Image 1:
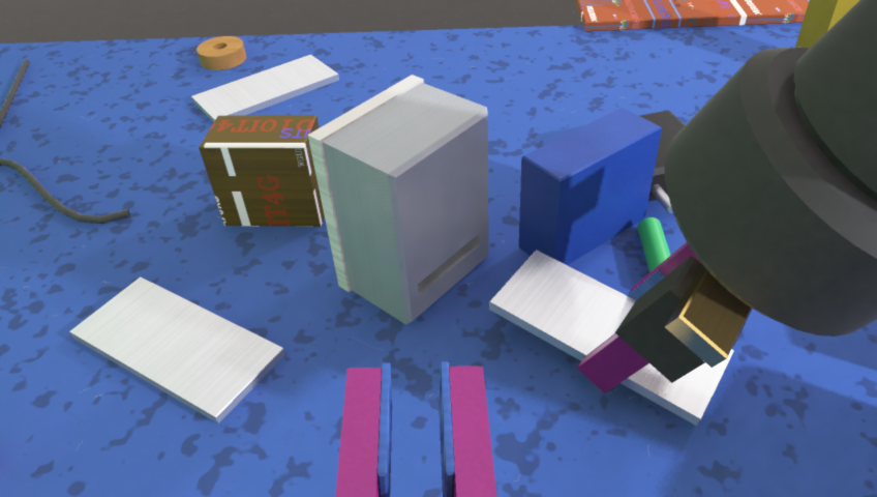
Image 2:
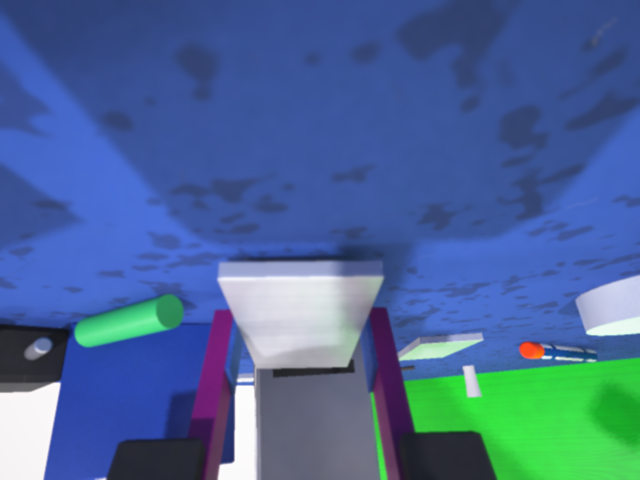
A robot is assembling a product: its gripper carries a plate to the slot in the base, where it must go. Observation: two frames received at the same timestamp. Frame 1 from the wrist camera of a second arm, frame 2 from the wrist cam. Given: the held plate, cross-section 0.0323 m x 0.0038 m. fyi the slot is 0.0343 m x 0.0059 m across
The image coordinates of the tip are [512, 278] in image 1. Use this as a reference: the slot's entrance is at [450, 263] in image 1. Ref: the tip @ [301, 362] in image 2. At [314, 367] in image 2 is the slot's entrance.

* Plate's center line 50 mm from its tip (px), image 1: [645, 348]
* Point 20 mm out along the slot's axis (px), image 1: [494, 287]
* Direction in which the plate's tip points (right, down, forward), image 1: [-0.82, -0.44, 0.37]
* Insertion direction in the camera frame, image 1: [-0.75, -0.41, 0.52]
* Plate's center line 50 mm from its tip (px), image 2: [301, 312]
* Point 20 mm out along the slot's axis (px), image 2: [321, 361]
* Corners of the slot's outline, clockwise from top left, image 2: [272, 362], [353, 358], [355, 372], [272, 377]
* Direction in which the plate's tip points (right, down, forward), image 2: [-0.03, 0.51, 0.86]
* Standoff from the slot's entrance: 22.3 mm
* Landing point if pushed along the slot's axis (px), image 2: [295, 368]
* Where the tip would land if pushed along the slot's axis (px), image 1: [463, 252]
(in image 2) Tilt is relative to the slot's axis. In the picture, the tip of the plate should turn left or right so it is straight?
left
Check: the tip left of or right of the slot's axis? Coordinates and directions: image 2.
Left
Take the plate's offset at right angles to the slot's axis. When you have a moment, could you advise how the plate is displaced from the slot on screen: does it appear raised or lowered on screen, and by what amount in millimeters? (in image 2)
Lowered, 0.6 mm
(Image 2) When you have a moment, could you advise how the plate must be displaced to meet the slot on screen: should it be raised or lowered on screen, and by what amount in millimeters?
Raised, 0.6 mm
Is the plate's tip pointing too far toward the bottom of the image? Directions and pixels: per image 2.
Yes
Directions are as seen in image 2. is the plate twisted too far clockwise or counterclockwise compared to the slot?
clockwise
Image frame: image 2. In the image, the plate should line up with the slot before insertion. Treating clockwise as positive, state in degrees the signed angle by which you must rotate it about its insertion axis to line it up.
-3°
